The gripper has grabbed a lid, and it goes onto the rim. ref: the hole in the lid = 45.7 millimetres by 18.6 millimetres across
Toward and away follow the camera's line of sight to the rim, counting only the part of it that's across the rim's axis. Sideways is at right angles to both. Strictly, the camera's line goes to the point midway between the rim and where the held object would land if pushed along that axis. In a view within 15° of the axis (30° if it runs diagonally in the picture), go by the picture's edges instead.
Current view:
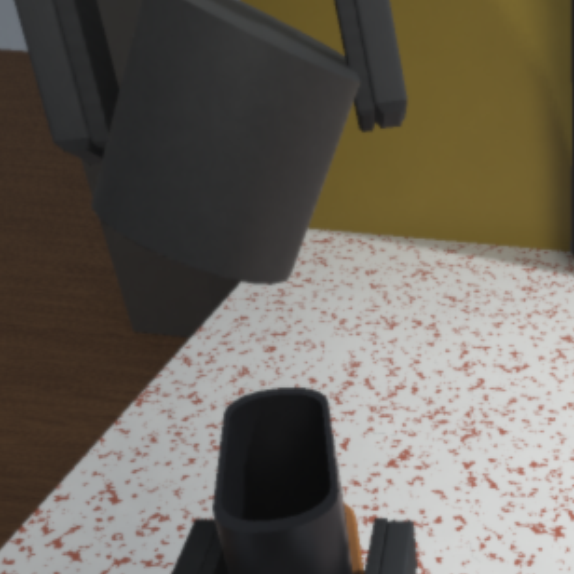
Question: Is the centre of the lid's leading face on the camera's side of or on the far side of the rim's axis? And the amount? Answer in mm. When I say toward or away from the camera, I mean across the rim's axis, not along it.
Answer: 4 mm to the far side
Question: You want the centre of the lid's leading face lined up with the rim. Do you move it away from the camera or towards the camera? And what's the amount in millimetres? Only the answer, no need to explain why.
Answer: 4 mm towards
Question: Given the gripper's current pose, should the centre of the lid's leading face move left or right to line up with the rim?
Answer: Right
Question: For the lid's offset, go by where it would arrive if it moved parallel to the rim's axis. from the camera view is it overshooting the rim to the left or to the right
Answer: to the left
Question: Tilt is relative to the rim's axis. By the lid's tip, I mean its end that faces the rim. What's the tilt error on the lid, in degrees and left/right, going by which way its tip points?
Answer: 27° left
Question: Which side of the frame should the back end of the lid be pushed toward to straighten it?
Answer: Left
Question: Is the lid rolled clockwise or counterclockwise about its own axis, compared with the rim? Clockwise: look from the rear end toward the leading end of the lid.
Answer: Clockwise
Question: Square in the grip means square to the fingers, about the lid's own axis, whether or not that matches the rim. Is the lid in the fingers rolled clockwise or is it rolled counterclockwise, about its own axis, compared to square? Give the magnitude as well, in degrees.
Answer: 0°
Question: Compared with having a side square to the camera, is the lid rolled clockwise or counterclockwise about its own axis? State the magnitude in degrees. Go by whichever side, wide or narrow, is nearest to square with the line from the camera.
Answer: 1° clockwise
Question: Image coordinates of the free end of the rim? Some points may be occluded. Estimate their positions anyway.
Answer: [276, 449]
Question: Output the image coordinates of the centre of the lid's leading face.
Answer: [208, 211]
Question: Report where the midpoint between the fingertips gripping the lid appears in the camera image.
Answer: [244, 138]
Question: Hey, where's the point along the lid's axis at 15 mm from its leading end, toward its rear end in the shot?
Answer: [242, 99]
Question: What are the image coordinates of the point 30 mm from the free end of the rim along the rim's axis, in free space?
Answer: [238, 253]
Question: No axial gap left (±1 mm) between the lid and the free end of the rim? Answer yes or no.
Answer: No
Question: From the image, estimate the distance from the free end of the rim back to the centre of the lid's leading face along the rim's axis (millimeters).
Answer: 35
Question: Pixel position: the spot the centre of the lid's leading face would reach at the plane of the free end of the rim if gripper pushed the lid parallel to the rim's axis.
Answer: [256, 441]
